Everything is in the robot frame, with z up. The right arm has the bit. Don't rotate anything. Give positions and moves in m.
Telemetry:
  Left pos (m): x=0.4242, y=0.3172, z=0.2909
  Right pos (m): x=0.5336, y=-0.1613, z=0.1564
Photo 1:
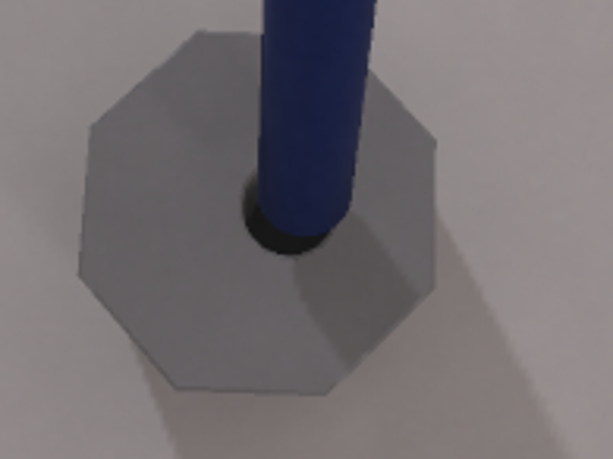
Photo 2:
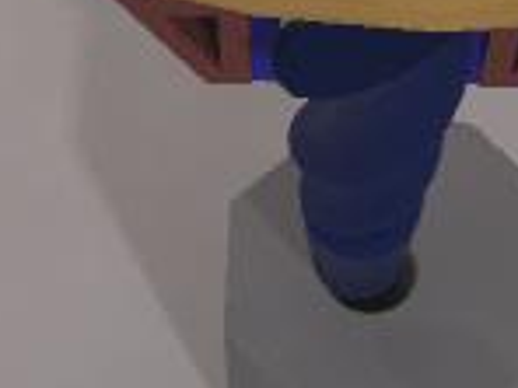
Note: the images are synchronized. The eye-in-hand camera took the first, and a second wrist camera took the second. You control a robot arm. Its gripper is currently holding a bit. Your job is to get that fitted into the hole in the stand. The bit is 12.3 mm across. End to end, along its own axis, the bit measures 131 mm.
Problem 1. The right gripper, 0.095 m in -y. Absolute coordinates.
x=0.5336, y=-0.2563, z=0.1564
